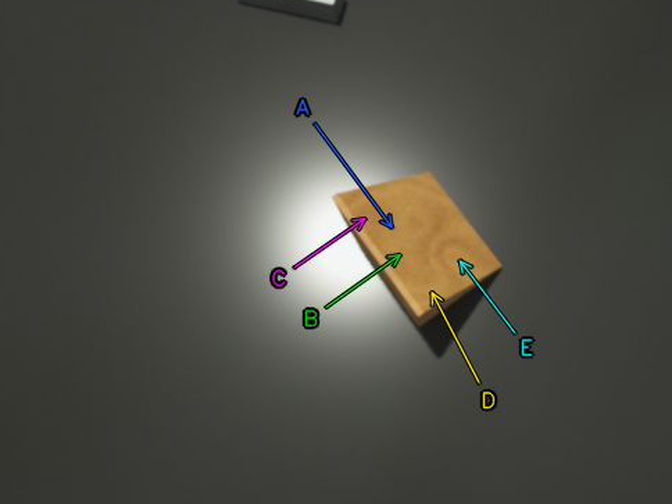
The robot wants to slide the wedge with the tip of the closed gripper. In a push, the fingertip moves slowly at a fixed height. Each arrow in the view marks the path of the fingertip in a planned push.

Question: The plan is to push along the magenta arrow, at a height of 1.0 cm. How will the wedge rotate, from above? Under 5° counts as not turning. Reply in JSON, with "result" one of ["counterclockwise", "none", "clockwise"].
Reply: {"result": "clockwise"}
